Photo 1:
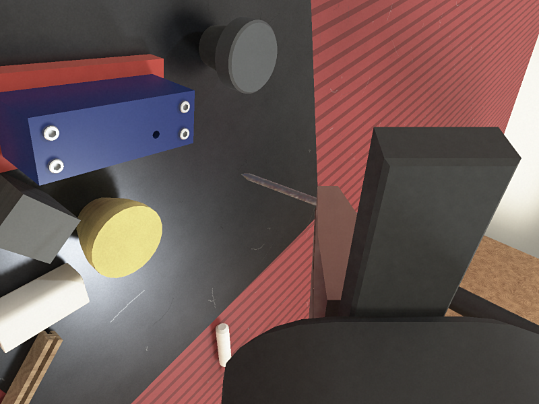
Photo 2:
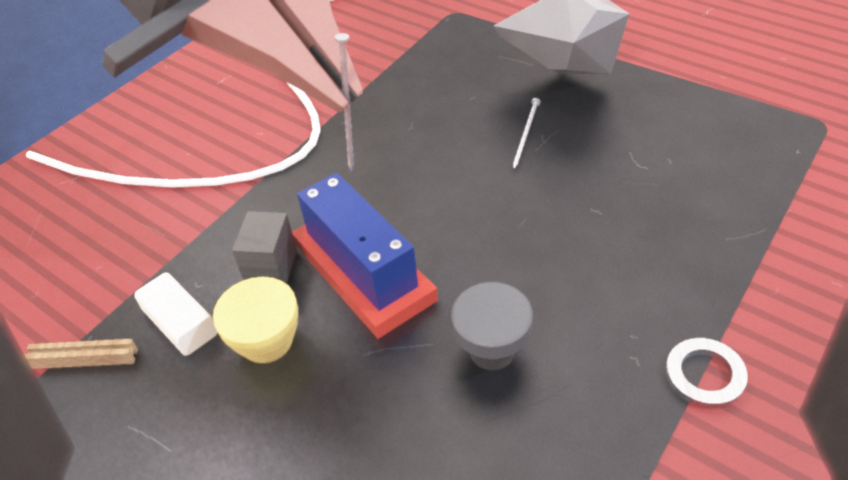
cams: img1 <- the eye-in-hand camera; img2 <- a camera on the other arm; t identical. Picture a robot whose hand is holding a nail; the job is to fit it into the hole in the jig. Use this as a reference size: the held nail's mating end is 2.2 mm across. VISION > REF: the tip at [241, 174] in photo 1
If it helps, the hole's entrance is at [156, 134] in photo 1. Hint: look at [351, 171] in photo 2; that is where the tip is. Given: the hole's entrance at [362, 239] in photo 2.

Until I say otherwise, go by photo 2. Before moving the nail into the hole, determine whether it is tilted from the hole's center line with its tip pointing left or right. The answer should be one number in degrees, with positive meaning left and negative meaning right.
5.3

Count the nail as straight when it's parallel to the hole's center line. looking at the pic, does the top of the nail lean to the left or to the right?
right

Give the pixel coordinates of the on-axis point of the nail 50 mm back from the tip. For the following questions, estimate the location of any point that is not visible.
[343, 55]

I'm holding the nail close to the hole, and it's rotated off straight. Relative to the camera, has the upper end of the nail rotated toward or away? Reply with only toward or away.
away

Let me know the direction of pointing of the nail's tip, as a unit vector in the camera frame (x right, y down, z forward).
[0.00, 0.74, 0.67]

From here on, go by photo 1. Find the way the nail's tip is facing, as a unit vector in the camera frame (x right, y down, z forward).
[-0.74, -0.30, 0.60]

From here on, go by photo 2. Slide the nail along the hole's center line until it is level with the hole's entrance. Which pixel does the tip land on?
[365, 243]

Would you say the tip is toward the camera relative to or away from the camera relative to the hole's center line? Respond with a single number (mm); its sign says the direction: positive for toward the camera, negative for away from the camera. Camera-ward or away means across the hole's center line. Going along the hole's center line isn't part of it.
2.6

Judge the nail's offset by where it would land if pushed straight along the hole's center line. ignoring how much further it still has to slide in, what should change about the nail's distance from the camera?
make it farther

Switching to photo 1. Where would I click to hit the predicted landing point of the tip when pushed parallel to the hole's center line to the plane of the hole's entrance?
[162, 134]

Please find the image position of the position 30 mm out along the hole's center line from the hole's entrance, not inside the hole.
[211, 162]

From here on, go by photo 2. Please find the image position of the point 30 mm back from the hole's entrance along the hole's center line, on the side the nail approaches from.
[352, 188]

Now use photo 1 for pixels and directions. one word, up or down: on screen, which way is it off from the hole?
up

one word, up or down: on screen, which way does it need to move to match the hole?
down

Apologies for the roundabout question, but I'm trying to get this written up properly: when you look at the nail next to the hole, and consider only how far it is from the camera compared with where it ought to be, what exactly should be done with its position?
Move it closer to the camera
